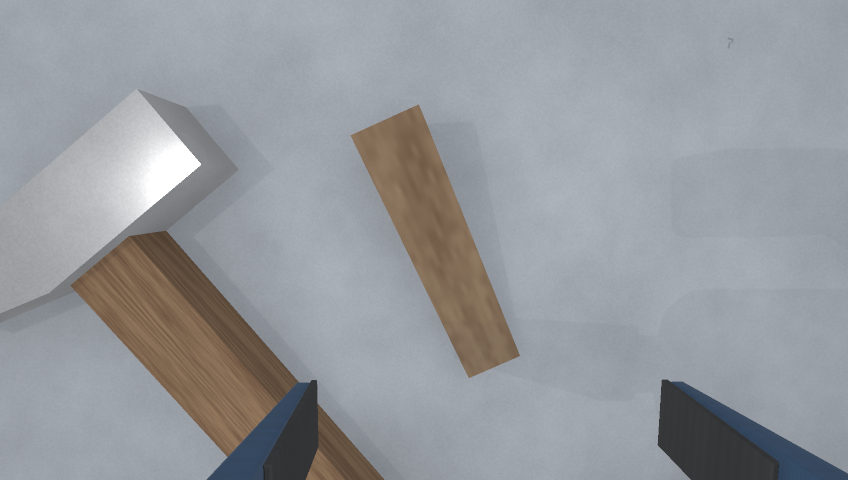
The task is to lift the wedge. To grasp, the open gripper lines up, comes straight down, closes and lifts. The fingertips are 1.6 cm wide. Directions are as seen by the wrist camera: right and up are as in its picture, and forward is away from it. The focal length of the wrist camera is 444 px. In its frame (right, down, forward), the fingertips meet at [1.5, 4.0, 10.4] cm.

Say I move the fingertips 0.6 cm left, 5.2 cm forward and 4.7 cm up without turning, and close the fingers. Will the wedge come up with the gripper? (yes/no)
yes

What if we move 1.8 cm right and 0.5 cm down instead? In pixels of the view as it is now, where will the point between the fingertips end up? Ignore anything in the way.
[566, 434]

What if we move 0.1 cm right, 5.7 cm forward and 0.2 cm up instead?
[470, 345]

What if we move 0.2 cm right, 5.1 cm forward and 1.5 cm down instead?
[475, 398]
